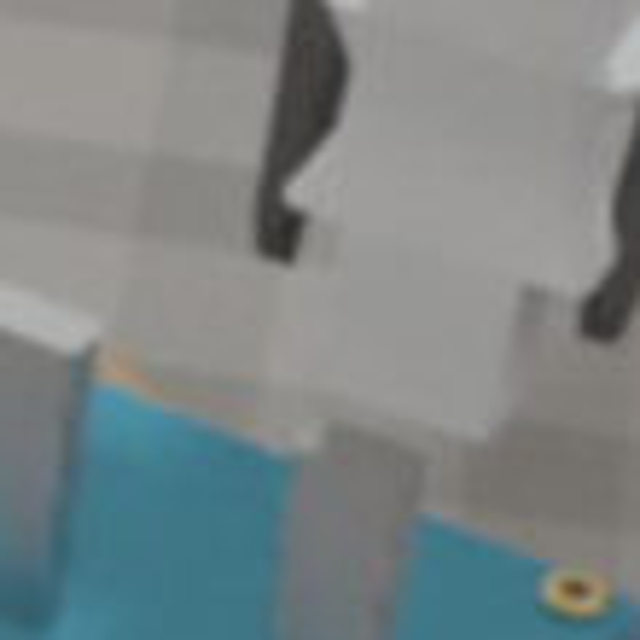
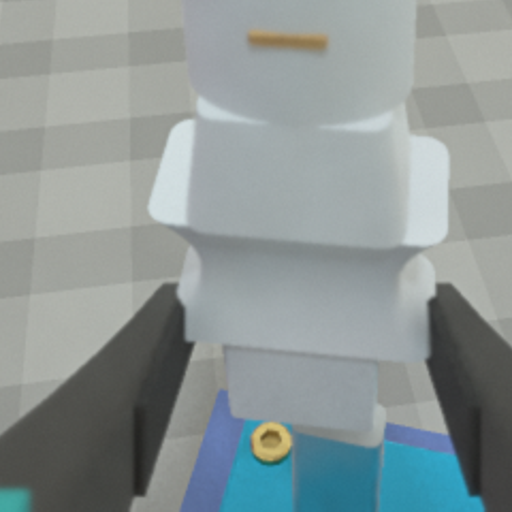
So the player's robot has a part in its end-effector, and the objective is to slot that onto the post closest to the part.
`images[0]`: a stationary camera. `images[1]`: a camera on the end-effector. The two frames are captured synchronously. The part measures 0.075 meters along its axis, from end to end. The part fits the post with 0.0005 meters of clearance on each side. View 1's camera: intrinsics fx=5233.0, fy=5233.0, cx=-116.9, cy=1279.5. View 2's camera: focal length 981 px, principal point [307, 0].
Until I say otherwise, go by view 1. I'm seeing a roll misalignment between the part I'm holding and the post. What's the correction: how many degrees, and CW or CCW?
5.7° CW
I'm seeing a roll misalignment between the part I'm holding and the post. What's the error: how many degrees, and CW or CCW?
5.7° CCW
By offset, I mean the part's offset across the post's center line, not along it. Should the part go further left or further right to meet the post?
left
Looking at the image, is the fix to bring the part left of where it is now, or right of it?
The fix is to bring it left.
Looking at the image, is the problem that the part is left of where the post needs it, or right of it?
It's right of it.
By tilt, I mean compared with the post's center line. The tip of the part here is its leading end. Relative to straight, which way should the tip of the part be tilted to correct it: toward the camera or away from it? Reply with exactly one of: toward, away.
away
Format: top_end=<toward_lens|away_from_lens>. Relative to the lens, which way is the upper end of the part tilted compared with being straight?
top_end=away_from_lens
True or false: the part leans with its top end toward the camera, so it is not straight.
False
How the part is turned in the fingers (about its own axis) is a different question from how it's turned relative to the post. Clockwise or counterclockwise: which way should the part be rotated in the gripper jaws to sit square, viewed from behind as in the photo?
Counterclockwise
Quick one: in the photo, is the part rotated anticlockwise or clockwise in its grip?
It's rotated clockwise in its grip.
